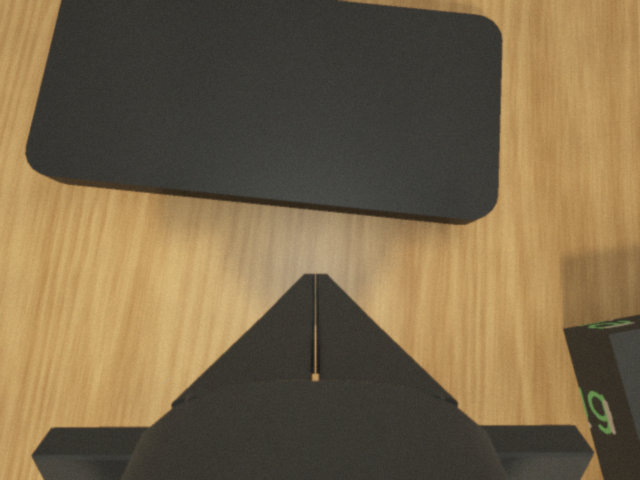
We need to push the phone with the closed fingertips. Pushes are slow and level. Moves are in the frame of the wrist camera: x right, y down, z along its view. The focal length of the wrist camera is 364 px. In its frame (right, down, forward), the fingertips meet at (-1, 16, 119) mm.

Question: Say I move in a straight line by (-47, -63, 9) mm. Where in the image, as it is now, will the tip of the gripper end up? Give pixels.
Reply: (182, 106)

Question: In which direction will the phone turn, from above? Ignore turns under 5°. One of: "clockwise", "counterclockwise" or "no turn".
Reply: clockwise
